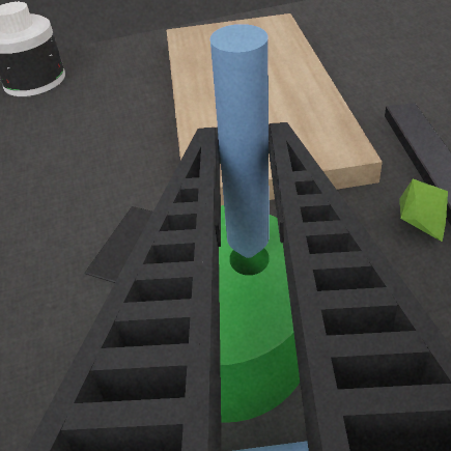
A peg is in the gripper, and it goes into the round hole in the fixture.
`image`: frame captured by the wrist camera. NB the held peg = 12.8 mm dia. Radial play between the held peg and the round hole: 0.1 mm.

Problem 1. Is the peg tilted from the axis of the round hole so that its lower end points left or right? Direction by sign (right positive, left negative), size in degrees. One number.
-1
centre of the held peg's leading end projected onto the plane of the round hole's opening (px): [249, 267]
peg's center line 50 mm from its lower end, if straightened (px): [239, 125]
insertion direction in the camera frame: [0.07, 0.81, 0.58]

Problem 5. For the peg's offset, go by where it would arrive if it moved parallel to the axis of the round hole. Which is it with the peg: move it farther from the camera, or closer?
Move it farther from the camera, 3 mm.

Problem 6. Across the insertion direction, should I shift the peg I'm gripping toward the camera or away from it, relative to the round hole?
I should shift it away from the camera.
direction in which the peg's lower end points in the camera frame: [0.05, 0.79, 0.61]
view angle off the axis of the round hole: 38°
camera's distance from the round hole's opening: 17.0 cm
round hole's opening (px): [249, 258]

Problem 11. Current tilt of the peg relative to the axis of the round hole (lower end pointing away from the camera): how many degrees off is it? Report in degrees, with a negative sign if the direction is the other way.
2

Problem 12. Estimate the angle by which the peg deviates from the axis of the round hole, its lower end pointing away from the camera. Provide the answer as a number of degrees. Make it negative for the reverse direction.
2
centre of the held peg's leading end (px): [248, 252]
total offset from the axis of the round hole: 3 mm
